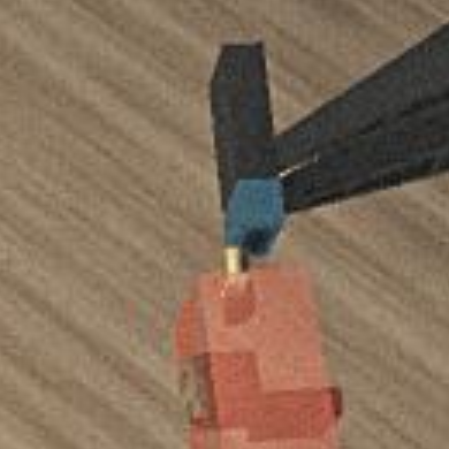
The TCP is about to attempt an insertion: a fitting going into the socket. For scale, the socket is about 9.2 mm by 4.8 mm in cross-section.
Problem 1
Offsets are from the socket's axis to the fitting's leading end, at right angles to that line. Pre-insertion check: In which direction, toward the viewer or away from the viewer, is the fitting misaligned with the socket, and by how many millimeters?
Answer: Toward the viewer, 8 mm

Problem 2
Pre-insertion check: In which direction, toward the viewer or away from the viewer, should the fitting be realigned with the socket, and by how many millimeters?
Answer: Away from the viewer, 8 mm

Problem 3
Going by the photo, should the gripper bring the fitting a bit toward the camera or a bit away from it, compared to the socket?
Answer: A bit away from the camera, 8 mm.

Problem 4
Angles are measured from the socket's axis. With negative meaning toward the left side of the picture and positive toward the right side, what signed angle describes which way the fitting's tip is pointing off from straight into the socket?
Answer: -2°

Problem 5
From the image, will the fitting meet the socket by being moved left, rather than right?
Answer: No
